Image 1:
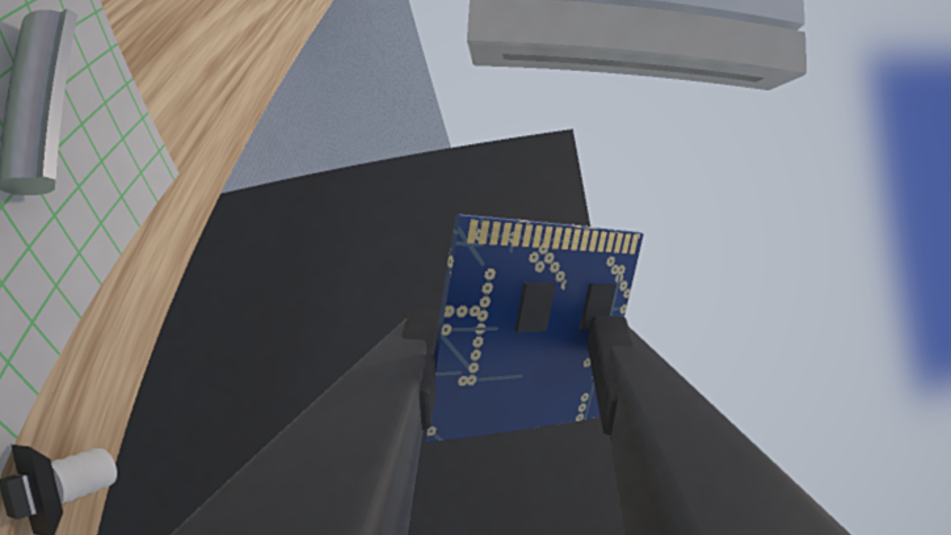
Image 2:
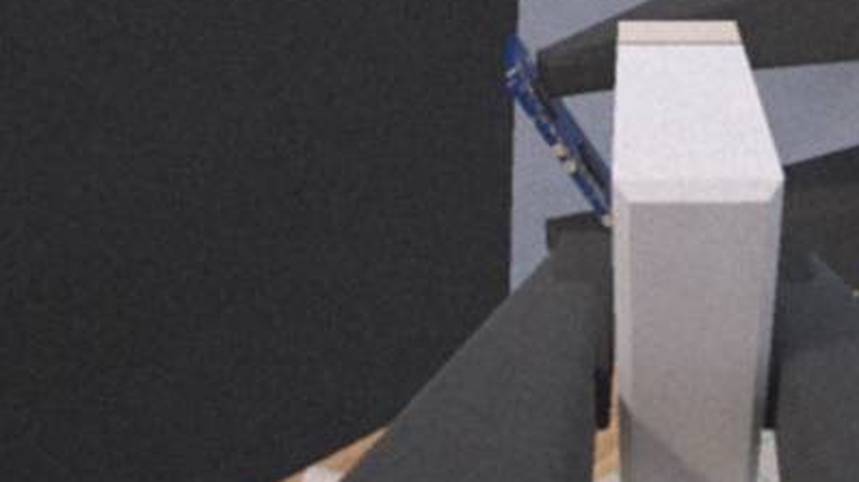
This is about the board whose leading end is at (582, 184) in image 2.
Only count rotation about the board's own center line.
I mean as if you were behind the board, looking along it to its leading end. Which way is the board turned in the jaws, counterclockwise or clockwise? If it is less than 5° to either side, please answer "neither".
Clockwise

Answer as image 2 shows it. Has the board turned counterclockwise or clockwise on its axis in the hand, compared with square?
Counterclockwise
